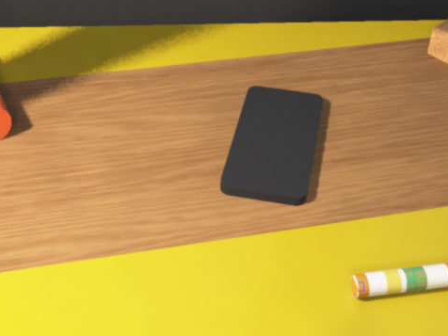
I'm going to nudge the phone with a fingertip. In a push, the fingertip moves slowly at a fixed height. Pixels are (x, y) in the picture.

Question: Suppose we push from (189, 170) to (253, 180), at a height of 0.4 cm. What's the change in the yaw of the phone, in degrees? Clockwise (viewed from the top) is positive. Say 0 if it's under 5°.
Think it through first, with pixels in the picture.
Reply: In the picture, it goes mostly right.
The center of mass is at (274, 140).
The push's line passes below the center of mass.
Pushing right, below the center of mass, turns it counterclockwise.
Answer: -22
